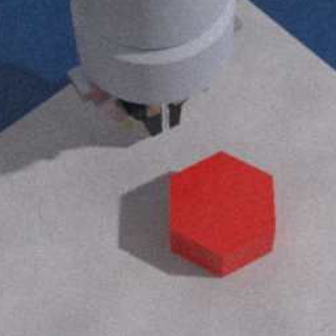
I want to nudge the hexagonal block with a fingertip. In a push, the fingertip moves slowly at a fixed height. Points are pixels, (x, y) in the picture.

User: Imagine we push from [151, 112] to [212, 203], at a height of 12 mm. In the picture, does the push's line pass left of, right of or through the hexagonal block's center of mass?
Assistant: Through it

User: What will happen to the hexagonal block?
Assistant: It slides along with almost no turn.
